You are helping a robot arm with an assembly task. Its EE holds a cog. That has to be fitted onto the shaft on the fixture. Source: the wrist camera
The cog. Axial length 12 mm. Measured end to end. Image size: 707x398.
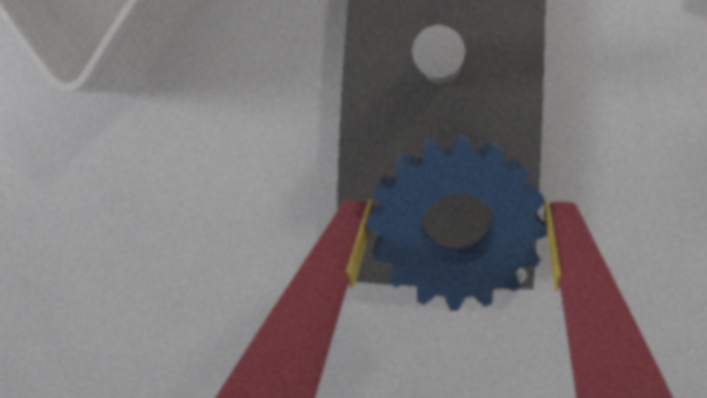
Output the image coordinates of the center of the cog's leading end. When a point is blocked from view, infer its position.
(456, 215)
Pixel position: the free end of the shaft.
(438, 51)
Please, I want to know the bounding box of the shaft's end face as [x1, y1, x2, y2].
[412, 25, 464, 77]
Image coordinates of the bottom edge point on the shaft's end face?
(438, 77)
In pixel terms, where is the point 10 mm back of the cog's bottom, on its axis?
(458, 227)
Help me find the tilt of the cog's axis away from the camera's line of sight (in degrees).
16
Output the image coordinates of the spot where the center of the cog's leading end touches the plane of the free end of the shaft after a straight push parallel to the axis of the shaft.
(455, 212)
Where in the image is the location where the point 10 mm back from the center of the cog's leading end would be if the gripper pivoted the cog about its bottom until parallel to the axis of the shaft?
(456, 225)
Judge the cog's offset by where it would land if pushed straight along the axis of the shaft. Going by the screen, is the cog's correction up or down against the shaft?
The correction is up on the screen.
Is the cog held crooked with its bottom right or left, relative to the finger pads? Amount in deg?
6° left
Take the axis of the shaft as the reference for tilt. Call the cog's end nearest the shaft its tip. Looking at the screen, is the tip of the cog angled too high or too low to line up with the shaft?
Too high
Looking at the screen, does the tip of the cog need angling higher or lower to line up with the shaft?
Lower
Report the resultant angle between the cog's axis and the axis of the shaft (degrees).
4
